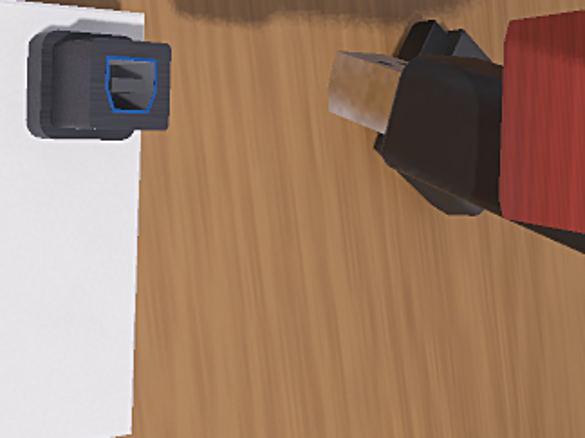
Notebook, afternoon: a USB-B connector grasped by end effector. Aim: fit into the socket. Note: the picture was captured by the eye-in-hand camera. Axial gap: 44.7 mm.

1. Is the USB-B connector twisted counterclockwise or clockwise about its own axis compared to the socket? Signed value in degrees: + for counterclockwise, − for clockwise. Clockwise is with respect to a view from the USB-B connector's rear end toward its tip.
+1
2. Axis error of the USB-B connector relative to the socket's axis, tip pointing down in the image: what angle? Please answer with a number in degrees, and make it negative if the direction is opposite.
-16
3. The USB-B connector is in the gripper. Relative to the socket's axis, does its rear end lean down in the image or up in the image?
Down
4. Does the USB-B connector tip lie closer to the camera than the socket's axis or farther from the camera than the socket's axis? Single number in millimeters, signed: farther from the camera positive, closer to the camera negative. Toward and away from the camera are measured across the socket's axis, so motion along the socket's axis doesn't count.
+2.7
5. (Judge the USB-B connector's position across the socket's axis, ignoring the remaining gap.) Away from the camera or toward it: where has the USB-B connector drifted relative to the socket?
Away from it
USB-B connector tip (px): (351, 81)
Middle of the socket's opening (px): (131, 85)
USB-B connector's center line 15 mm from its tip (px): (452, 119)
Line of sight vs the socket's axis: 32 deg
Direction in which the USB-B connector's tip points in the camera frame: [-0.51, -0.32, 0.80]
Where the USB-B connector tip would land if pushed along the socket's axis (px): (145, 87)
